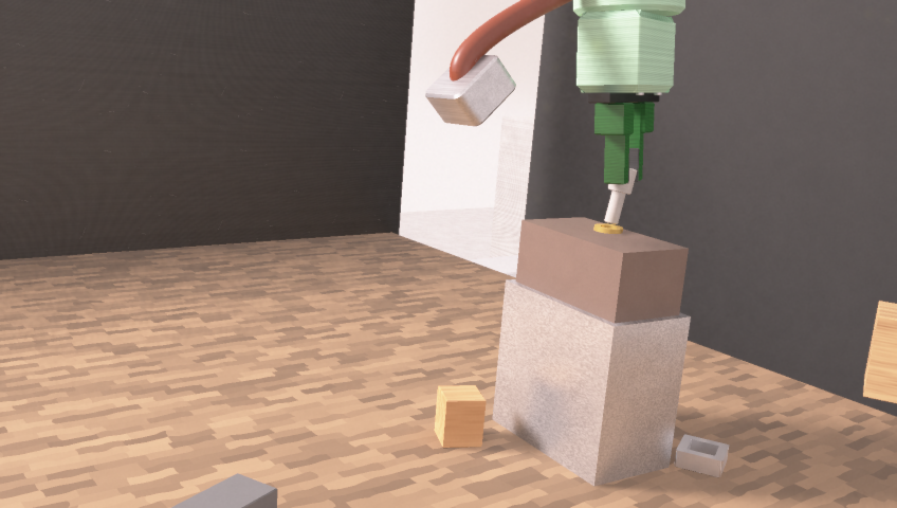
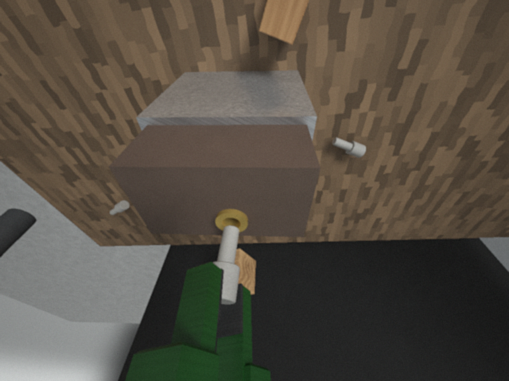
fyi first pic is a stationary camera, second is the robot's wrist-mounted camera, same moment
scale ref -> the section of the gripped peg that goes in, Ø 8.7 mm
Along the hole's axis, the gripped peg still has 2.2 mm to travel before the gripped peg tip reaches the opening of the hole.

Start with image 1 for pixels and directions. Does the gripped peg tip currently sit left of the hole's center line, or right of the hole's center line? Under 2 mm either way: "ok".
ok
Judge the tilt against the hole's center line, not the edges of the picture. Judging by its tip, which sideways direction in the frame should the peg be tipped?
Right
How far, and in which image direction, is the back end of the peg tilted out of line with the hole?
7.8° to the right
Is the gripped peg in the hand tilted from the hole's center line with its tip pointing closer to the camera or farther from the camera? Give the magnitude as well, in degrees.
closer, 3.7°
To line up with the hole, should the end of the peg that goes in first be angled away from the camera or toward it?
away
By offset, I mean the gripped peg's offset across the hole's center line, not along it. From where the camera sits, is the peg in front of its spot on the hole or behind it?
behind
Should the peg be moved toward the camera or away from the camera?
toward the camera
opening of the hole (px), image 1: [608, 226]
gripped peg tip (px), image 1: [610, 222]
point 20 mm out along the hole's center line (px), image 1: [612, 195]
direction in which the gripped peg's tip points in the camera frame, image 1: [-0.22, 0.96, 0.18]
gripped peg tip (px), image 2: [231, 228]
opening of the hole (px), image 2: [231, 223]
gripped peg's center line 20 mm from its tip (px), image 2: [225, 264]
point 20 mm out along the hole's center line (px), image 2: [226, 256]
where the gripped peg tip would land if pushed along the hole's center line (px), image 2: [232, 225]
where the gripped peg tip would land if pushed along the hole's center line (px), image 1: [610, 226]
